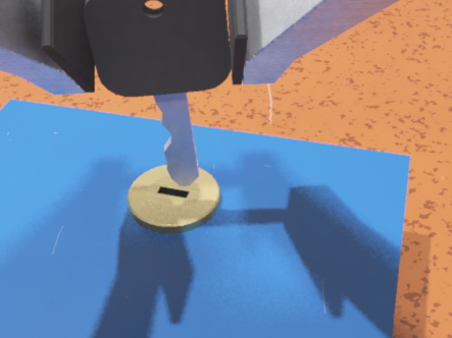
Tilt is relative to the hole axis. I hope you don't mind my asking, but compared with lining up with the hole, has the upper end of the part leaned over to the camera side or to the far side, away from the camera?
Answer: Camera side

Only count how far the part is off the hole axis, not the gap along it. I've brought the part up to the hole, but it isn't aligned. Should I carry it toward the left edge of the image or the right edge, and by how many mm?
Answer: The left edge, 3.0 mm

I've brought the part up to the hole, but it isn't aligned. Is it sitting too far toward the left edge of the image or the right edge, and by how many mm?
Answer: The right edge, 3.0 mm

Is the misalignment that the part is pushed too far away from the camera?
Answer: No

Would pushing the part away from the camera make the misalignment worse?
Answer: No

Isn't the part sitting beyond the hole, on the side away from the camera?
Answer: No

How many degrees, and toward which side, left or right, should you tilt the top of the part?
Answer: 3 degrees, right

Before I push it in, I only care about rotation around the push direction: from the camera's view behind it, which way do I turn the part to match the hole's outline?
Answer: Clockwise

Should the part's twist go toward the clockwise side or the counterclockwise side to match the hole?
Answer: clockwise
